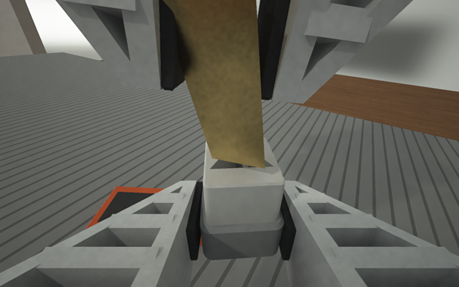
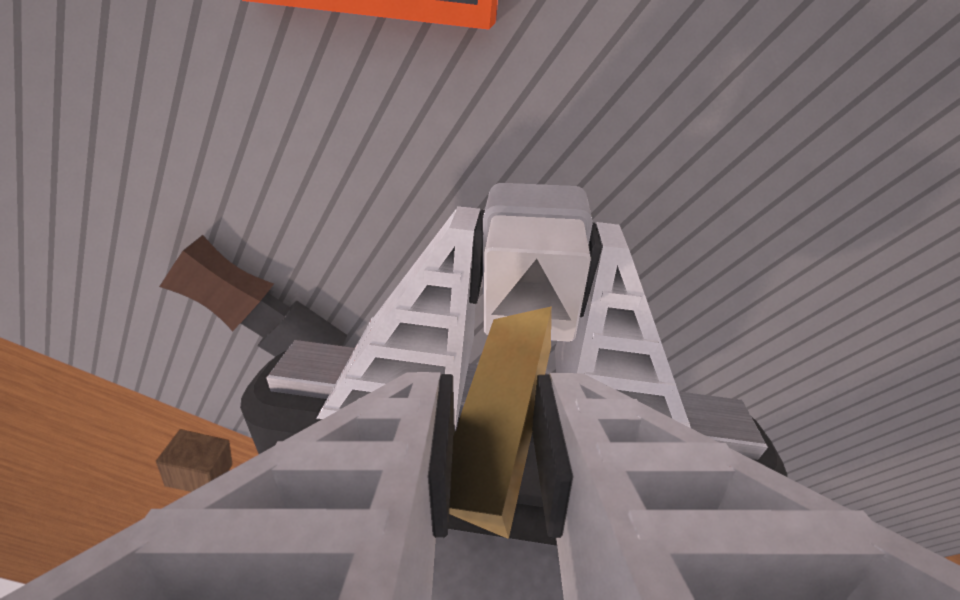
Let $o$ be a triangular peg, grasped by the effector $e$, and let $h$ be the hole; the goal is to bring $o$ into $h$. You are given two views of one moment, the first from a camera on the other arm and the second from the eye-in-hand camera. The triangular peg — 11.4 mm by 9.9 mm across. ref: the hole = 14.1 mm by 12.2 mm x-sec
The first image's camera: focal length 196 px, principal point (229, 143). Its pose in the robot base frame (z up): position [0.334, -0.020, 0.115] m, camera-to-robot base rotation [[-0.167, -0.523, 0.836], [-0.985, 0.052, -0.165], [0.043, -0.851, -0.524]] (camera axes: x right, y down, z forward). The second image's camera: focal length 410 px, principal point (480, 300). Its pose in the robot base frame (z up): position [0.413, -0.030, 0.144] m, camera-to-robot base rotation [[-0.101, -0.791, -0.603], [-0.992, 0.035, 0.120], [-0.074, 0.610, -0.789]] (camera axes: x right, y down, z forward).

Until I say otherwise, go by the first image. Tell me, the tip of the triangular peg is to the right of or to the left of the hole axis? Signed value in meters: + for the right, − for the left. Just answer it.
0.0005
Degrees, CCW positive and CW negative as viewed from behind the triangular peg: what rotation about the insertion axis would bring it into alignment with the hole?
26°
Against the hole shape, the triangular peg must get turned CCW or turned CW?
CCW
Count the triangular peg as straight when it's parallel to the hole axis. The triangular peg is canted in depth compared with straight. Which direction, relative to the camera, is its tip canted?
Away from the camera
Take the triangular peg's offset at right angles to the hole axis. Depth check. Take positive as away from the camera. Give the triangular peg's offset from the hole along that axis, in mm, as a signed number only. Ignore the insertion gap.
-2.8
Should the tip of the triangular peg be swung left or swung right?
It should be swung left.
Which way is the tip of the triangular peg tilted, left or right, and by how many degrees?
Right, 8 degrees
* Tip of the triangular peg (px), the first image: (242, 151)
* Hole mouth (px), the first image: (240, 156)
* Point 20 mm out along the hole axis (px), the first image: (243, 66)
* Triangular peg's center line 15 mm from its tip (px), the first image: (231, 88)
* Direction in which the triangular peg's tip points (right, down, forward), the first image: [0.16, 0.70, 0.70]
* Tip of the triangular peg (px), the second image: (531, 325)
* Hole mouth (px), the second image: (532, 299)
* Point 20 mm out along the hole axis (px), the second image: (530, 392)
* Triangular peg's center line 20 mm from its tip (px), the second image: (500, 439)
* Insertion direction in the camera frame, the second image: [0.11, -0.61, 0.79]
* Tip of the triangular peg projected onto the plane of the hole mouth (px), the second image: (531, 312)
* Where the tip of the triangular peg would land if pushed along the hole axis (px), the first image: (241, 164)
